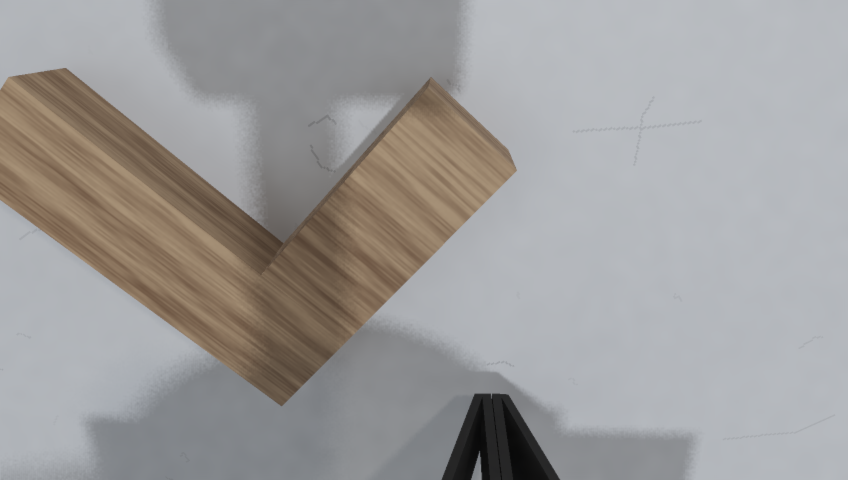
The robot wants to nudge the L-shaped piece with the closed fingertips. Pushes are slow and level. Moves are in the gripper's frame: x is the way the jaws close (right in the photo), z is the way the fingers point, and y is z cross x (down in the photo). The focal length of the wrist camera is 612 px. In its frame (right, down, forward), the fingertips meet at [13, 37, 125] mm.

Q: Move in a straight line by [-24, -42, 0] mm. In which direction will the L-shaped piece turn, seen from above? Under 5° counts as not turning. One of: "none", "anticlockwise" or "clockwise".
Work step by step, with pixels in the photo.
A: The push goes from [490, 421] to [365, 226].
In the photo, it goes mostly up.
The center of mass is at [256, 229]. Projected to the push's height, it's at [253, 233].
The push's line passes right of the center of mass.
Pushing up, right of the center of mass, turns it counterclockwise.
Answer: anticlockwise
